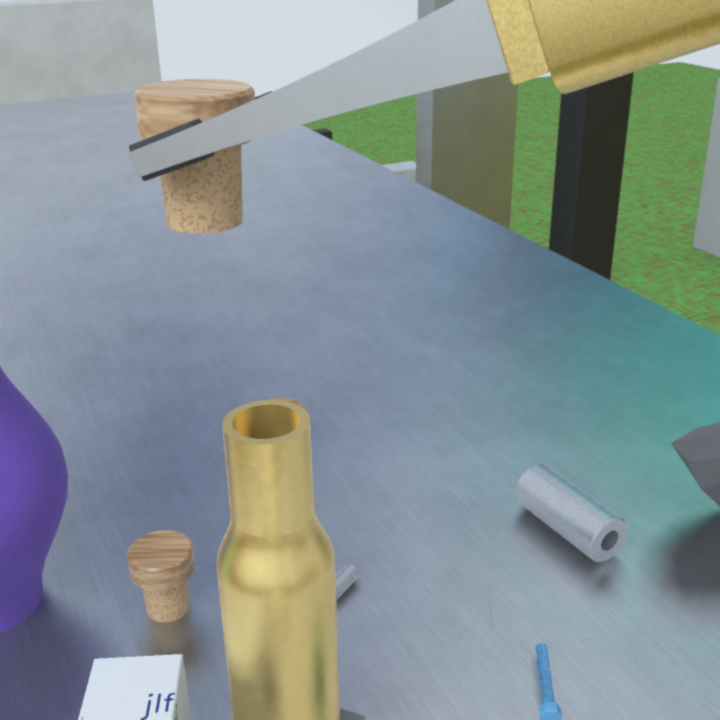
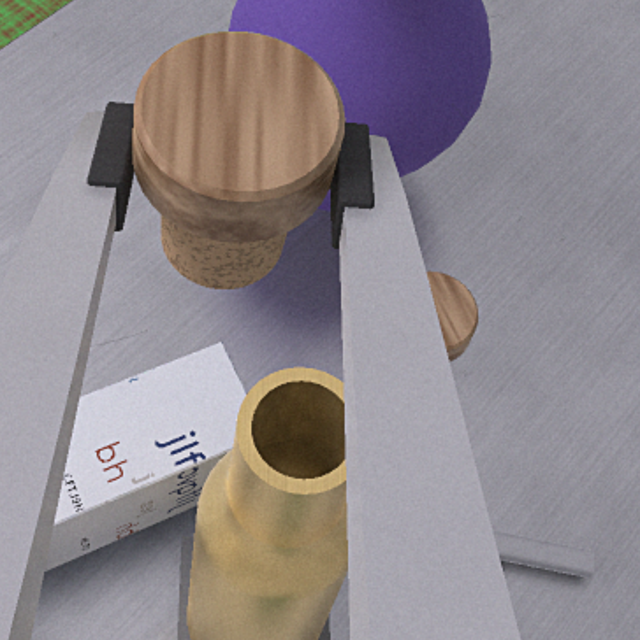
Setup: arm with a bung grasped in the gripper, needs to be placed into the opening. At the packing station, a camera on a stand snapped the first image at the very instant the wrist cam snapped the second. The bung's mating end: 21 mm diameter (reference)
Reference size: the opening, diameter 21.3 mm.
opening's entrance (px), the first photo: [266, 421]
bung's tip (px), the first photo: [204, 222]
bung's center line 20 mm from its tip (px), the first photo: [199, 146]
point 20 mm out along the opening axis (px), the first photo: [262, 364]
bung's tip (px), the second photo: [222, 235]
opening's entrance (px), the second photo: [302, 428]
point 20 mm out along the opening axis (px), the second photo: [313, 388]
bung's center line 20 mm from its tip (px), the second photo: [232, 166]
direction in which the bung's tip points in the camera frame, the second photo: [-0.13, 0.59, 0.80]
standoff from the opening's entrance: 71 mm
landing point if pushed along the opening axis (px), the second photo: [205, 411]
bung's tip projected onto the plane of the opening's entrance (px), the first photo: [226, 451]

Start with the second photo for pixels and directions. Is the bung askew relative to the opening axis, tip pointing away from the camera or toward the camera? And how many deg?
0°
